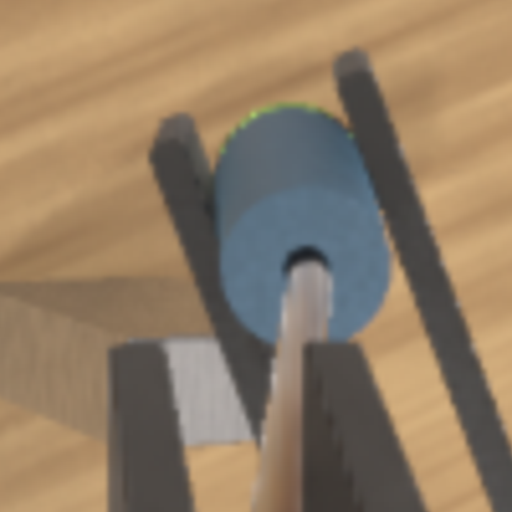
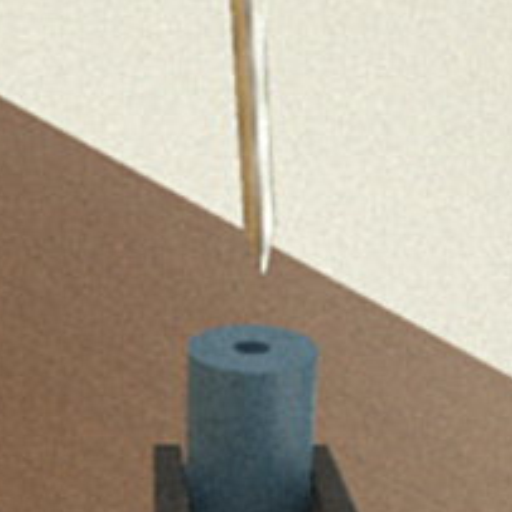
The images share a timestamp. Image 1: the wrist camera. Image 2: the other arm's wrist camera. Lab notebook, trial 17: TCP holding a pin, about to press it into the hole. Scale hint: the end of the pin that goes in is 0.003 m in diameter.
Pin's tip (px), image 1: x=312, y=264
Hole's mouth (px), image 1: x=306, y=269
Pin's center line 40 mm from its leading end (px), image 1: x=283, y=477
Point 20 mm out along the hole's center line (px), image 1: x=322, y=360
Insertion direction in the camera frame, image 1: [0.04, -0.27, 0.96]
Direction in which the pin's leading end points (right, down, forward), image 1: [0.13, -0.27, 0.95]
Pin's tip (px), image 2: x=261, y=271
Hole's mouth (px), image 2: x=251, y=347
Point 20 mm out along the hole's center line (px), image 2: x=259, y=135
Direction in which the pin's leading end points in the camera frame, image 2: [0.08, 0.93, 0.37]
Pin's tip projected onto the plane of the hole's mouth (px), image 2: x=259, y=338
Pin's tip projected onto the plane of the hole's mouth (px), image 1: x=307, y=237
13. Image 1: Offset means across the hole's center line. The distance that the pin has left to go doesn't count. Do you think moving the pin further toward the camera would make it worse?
Yes
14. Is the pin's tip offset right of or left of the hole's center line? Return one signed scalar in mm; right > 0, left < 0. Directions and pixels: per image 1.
0.5
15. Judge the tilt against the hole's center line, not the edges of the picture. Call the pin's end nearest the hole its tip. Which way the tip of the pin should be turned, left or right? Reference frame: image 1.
It should be turned to the left.
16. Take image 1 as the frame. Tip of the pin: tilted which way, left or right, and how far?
5° to the right
